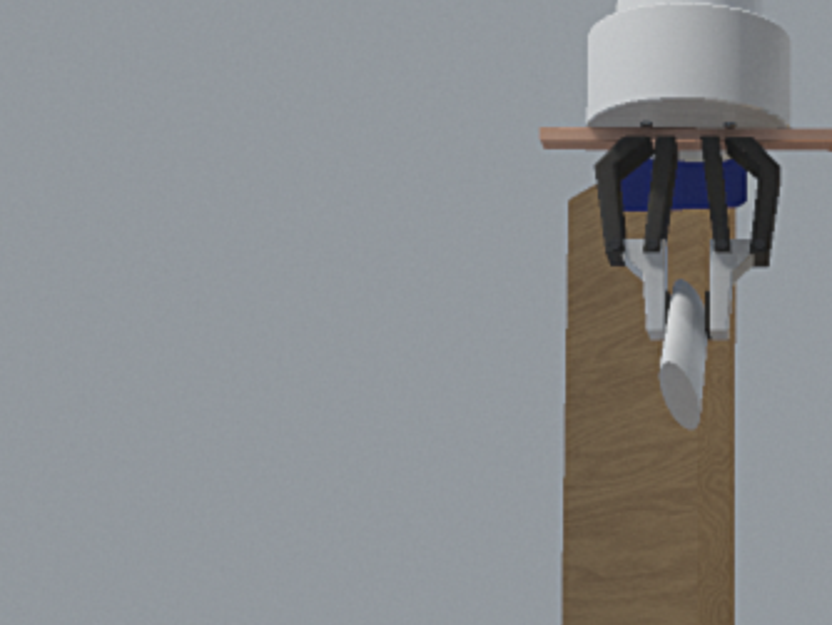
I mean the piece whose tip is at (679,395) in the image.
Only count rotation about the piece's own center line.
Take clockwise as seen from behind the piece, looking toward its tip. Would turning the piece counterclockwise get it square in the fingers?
yes
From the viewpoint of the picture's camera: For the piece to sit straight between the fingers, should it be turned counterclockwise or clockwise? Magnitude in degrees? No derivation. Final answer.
clockwise, 20 degrees
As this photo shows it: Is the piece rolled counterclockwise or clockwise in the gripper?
counterclockwise
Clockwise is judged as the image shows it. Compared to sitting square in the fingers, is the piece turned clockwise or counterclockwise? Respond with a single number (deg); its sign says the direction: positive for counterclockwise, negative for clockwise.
+20
